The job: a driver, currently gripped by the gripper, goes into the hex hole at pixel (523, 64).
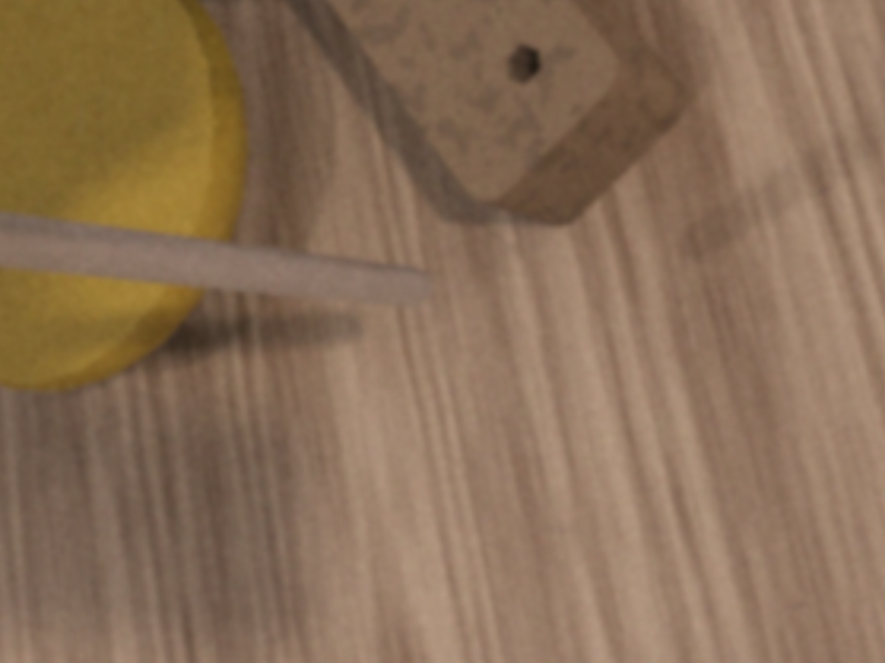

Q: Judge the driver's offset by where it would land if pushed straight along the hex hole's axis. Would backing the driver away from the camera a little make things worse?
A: No

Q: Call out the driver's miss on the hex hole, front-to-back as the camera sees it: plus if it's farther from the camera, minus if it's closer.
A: -14.8 mm

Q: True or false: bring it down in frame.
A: False

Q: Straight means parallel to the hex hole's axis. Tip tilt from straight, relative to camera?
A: 7° away from the camera.

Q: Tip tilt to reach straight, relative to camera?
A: 7° toward the camera.

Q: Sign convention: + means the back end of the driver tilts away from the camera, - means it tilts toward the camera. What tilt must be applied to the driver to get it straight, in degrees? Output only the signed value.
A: +7

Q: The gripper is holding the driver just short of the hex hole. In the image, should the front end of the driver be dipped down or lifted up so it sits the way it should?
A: down
